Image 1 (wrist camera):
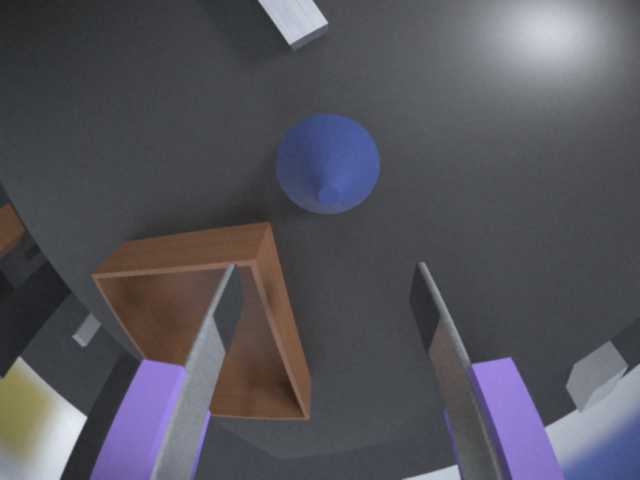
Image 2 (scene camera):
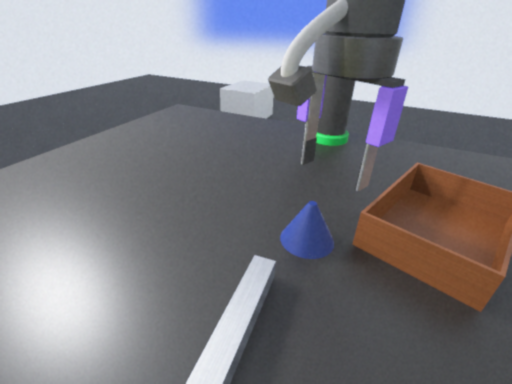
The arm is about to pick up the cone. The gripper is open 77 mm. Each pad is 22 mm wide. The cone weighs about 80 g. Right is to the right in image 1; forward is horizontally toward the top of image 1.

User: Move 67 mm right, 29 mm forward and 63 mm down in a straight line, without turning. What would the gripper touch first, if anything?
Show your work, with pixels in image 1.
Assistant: Path of the gripper's tip: (326, 284) to (434, 181)
Height above the table: 91 mm to 28 mm
After 51 mm, a finger hits the cone at (319, 201).
Answer: The cone
